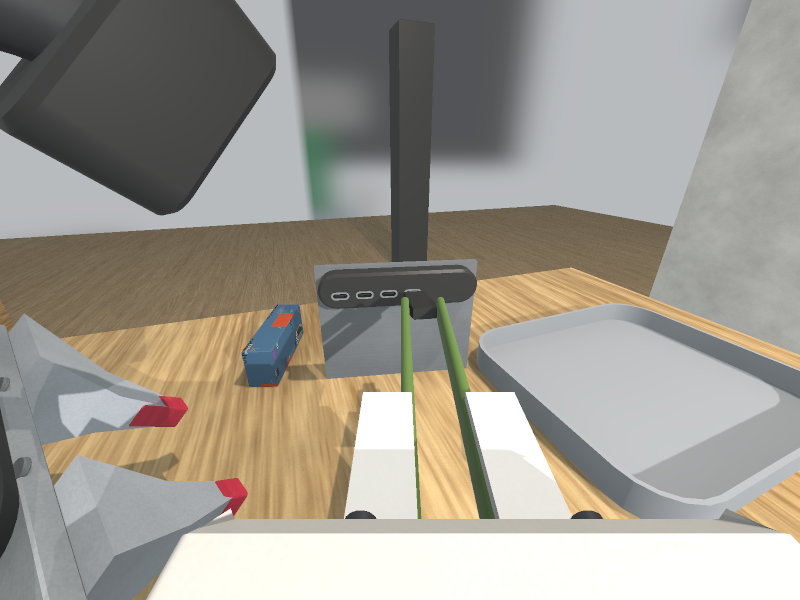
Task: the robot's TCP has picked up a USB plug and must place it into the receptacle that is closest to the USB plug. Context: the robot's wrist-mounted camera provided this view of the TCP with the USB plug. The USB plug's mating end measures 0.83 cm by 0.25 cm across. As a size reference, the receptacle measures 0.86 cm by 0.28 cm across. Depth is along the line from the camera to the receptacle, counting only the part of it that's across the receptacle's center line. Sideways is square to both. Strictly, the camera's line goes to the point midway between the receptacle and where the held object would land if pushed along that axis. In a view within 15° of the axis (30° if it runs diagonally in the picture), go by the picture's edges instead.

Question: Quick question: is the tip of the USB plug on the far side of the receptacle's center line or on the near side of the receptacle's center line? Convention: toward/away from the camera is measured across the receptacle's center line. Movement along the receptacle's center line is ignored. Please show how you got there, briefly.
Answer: Tip at [412, 293], receptacle at [412, 292]
Gap along the axis ≈ 10.1 mm
Pushed straight in, it lands at [409, 286]
Its miss has a component of 6.8 px to the near side
Scale that way ≈ 1.49 px/mm
Offset = 6.8 / 1.49 = 4.6 mm
Final answer: near side
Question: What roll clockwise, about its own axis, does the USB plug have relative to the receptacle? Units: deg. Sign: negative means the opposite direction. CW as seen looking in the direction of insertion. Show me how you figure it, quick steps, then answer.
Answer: Across its tip, its midline runs from [405, 293] to [419, 292]
Matched to the receptacle, that would run from [405, 293] to [419, 292]
So it's rolled about 0°
Final answer: 0
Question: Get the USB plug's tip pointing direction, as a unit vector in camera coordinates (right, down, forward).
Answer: [-0.13, -0.30, 0.95]
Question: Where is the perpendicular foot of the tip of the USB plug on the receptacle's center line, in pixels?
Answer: [415, 299]
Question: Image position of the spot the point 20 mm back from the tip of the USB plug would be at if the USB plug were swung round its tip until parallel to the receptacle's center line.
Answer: [418, 307]
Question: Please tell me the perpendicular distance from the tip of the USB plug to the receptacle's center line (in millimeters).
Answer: 4.6
